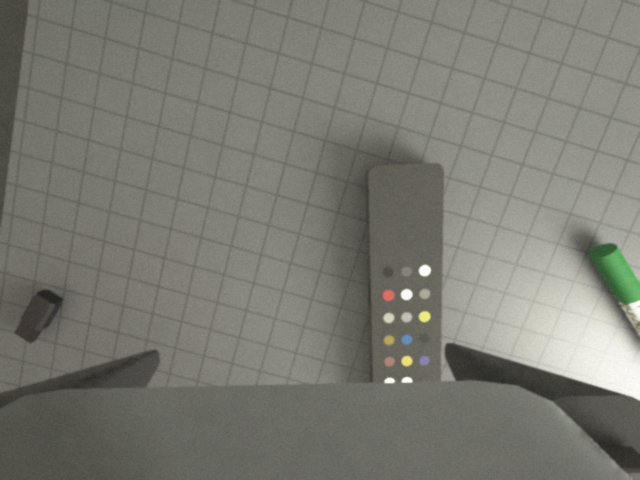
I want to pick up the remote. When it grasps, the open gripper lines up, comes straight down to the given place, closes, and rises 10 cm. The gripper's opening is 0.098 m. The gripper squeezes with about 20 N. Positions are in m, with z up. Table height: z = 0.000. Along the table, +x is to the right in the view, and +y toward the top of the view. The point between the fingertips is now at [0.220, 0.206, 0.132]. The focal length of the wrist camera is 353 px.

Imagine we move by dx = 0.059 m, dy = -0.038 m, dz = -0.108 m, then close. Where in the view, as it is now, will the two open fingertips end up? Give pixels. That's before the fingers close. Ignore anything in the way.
[328, 328] and [476, 324]

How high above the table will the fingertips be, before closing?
0.024 m

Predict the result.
The fingers miss it, and close on air.

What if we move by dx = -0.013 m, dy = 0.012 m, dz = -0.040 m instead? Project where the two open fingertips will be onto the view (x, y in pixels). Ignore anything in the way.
[170, 288] and [387, 282]

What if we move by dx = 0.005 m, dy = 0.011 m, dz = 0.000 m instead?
[172, 326] and [462, 319]

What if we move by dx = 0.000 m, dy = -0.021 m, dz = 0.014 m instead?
[145, 438] and [455, 432]

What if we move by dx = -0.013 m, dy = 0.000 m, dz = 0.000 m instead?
[121, 356] and [405, 349]
